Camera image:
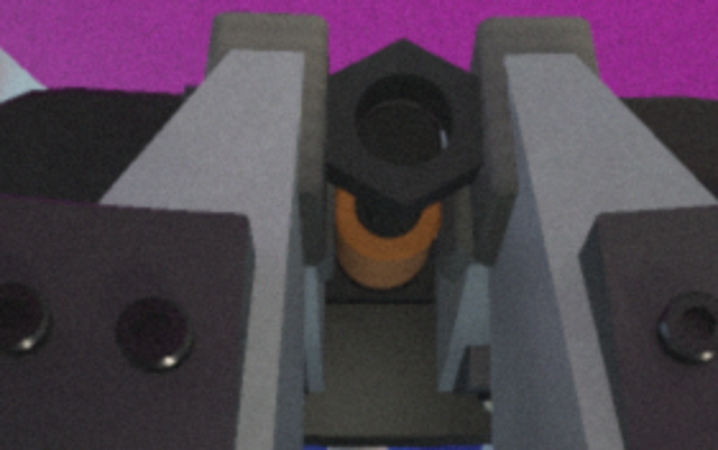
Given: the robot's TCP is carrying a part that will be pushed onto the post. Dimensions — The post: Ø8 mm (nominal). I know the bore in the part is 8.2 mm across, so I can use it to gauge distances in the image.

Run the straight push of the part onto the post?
Yes. It's lined up and straight, so push it straight on.
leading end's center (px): [399, 143]
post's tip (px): [399, 143]
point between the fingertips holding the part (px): [399, 64]
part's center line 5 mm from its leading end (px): [403, 125]
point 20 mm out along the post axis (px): [414, 58]
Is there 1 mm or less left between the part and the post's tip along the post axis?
yes
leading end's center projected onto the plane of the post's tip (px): [399, 143]
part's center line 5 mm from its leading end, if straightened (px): [402, 125]
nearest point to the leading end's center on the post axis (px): [400, 142]
